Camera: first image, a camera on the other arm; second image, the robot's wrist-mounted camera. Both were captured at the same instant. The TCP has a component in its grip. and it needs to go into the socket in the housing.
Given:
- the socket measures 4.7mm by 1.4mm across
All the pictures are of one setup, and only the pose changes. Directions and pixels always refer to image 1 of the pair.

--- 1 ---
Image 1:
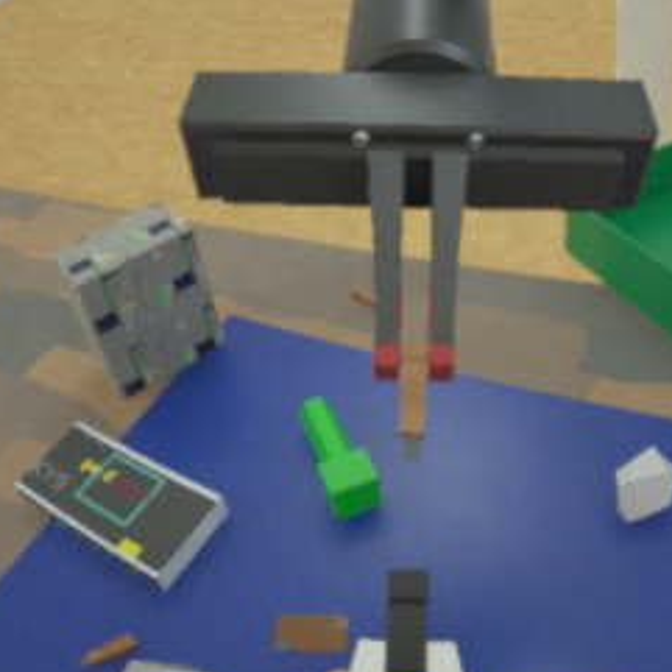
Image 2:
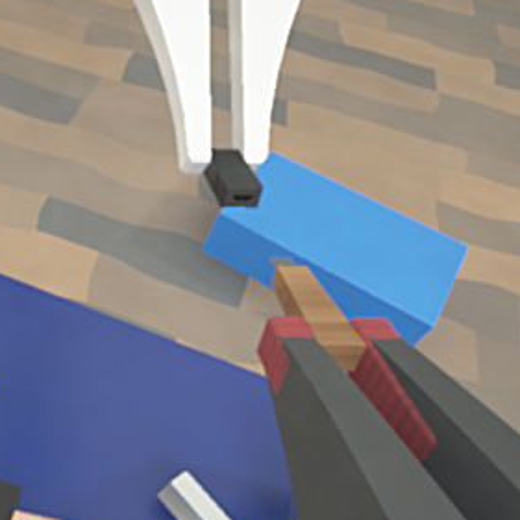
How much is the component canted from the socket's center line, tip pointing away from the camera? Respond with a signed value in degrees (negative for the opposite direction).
0
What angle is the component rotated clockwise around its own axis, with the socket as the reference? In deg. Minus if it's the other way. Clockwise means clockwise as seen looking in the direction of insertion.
0
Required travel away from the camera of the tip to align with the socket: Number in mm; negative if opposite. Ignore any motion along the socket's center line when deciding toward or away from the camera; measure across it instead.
0

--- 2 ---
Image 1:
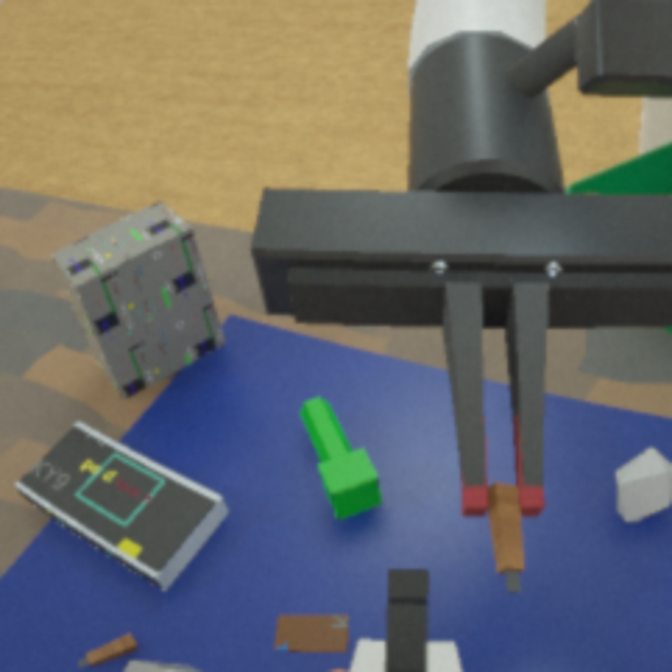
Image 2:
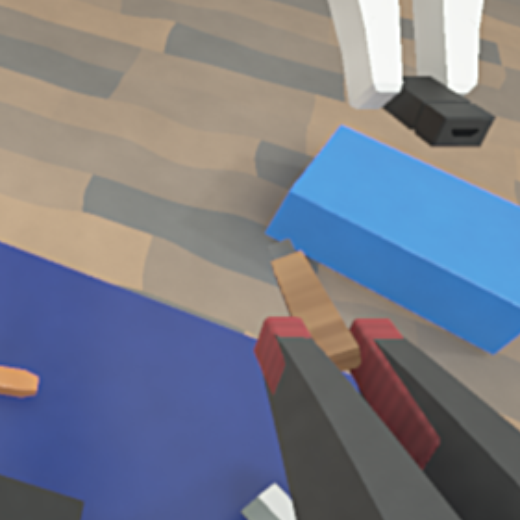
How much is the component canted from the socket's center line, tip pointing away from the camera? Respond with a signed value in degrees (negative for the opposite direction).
-9
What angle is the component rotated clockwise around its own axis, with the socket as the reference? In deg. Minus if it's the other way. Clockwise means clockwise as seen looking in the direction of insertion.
-28
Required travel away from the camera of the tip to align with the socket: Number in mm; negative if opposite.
-24

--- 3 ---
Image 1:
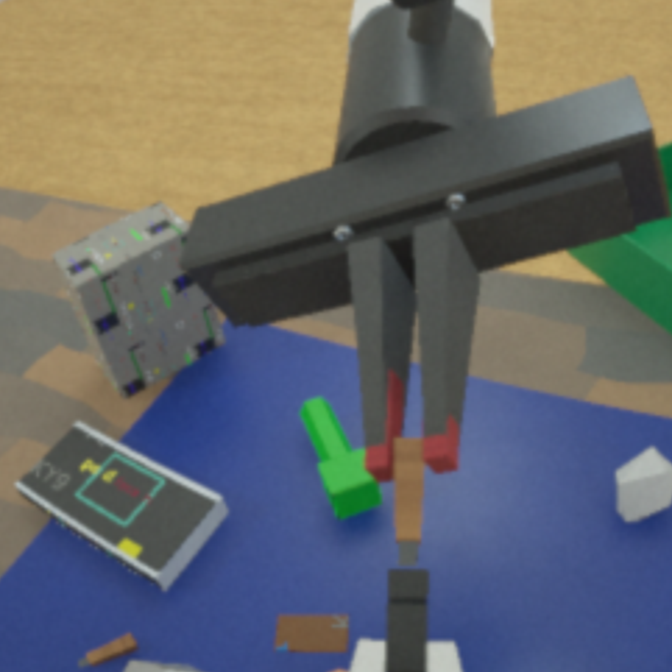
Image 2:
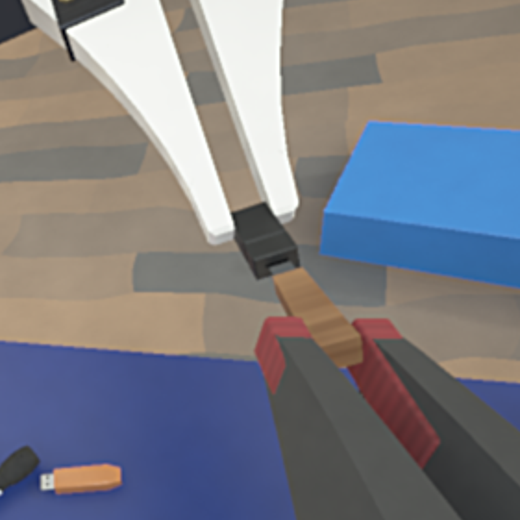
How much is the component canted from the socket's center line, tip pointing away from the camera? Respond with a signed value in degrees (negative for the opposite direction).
0
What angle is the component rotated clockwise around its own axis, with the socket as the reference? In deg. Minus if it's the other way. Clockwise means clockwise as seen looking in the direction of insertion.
0
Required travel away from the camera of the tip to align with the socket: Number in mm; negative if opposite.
0

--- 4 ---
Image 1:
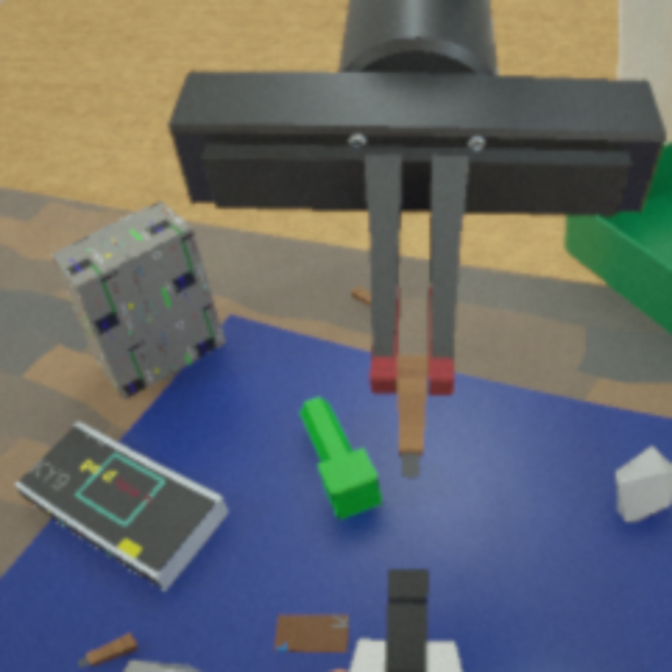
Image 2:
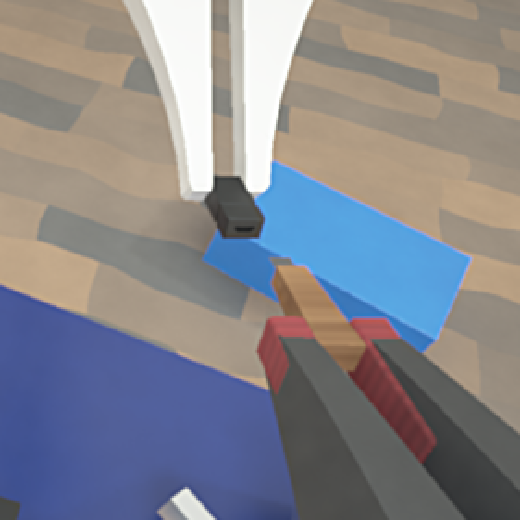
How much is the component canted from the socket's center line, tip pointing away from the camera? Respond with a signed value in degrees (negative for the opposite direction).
0
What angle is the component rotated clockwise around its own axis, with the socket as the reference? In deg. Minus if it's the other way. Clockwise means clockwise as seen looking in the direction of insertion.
0
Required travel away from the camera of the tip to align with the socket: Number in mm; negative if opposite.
5
